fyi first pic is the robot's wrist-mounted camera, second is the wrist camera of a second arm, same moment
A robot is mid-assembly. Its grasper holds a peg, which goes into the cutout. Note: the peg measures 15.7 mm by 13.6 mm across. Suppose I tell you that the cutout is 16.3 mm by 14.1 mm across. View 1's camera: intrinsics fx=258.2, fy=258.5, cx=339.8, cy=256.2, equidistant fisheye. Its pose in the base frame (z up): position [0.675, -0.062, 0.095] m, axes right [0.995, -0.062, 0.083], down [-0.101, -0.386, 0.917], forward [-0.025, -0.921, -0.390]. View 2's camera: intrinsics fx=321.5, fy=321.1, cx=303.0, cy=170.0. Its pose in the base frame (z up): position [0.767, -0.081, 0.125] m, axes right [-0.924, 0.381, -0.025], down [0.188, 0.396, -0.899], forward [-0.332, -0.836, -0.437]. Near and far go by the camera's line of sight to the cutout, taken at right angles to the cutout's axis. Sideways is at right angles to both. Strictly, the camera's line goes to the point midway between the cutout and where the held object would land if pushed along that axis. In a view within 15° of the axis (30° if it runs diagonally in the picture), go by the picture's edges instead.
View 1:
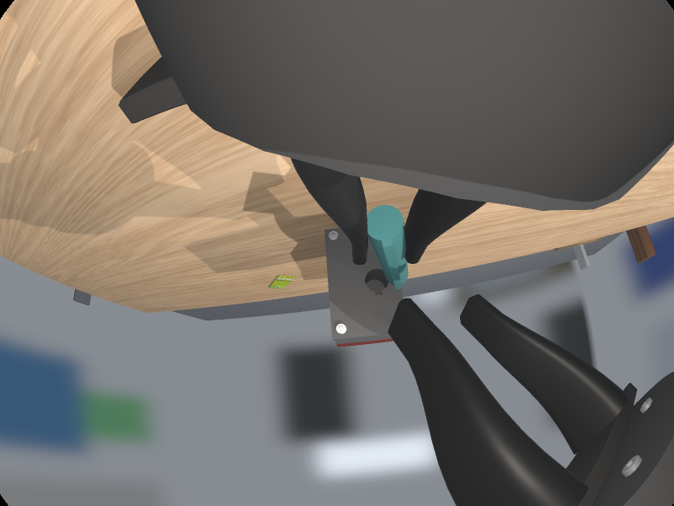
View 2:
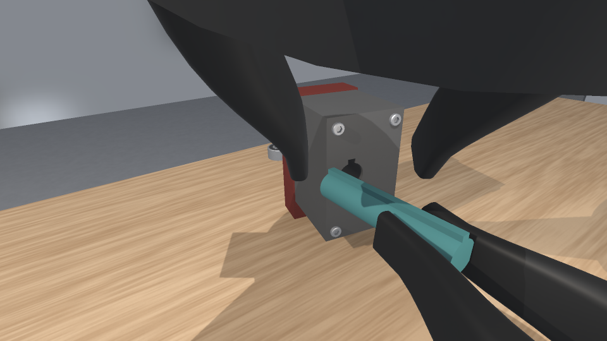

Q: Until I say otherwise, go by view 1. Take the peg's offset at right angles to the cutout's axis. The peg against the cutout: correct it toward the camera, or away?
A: toward the camera
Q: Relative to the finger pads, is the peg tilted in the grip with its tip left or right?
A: Right
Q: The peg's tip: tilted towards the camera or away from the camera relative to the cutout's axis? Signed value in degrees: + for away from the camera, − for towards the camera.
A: 7
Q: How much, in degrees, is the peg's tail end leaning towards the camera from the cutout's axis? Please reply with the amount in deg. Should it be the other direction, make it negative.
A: 7
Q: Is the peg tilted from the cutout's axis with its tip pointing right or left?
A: Right
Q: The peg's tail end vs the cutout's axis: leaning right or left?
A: Left
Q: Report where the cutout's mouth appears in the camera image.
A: (376, 280)
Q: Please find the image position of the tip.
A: (396, 274)
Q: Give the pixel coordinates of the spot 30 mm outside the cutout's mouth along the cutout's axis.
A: (381, 261)
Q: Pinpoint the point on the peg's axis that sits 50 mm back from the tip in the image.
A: (389, 242)
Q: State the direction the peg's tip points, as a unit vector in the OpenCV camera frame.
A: [0.27, 0.32, 0.91]
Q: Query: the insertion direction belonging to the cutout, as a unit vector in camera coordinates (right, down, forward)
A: [0.06, 0.39, 0.92]
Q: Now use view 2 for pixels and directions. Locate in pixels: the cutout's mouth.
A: (351, 175)
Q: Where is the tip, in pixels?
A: (331, 184)
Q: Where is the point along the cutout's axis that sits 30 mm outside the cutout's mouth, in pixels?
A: (386, 204)
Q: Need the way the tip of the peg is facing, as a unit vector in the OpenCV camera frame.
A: [-0.56, -0.32, 0.76]
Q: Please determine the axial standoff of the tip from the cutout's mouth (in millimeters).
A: 2 mm
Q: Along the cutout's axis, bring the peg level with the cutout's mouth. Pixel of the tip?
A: (329, 183)
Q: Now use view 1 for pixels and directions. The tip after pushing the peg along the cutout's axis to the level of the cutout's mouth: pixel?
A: (396, 275)
